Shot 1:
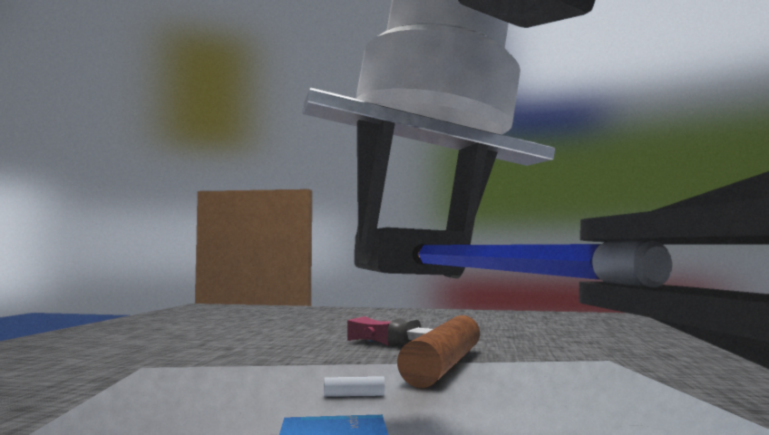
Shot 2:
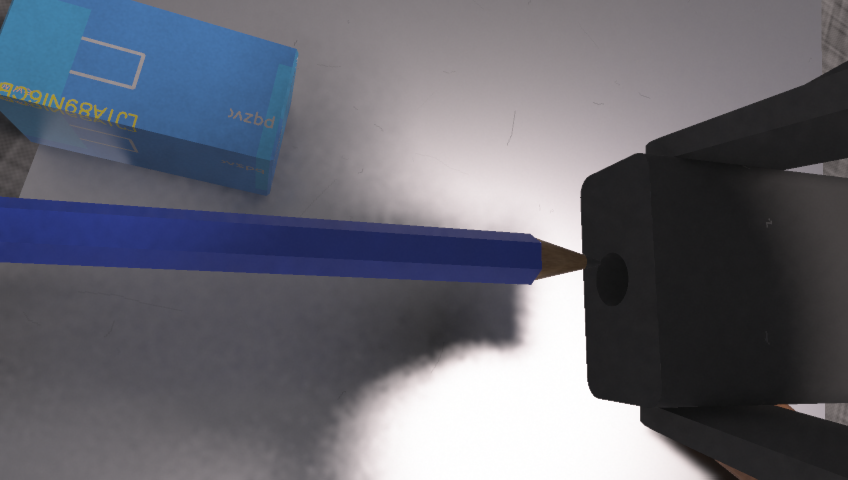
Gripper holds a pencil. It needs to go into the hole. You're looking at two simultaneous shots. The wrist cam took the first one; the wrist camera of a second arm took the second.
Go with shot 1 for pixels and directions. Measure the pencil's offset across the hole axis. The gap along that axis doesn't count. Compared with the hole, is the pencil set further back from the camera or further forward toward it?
Further forward
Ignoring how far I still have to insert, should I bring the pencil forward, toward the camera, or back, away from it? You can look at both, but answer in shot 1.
I should bring it back.
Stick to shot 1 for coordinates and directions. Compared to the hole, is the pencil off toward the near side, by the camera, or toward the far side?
Toward the near side, 3 mm.
